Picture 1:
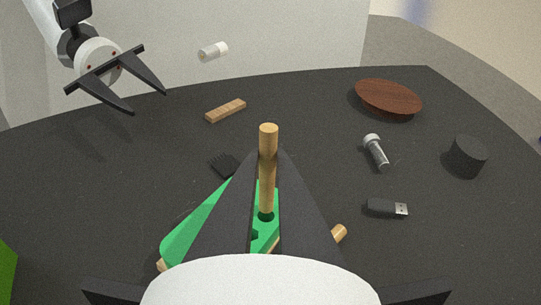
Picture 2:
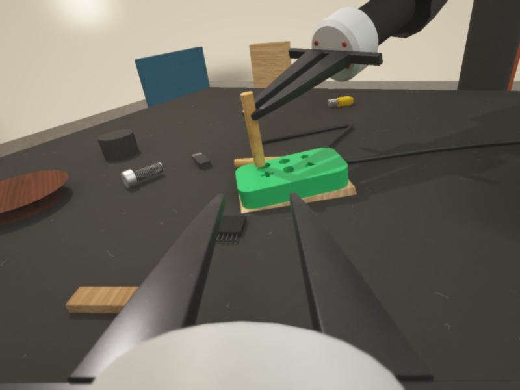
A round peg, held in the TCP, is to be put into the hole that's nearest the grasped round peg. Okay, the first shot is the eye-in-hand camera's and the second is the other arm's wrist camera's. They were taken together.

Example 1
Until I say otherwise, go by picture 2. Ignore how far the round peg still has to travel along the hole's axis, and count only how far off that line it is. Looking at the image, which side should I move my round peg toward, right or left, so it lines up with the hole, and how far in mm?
Right, 3.8 mm
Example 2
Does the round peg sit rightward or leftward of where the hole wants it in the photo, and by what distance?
Leftward, 3.8 mm
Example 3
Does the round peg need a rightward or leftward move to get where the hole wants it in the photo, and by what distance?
Rightward, 3.8 mm
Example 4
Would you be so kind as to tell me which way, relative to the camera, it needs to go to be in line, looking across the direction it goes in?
Away from the camera
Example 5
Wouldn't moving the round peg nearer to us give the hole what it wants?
No
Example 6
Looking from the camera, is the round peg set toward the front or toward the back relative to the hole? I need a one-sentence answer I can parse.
It is set toward the front.
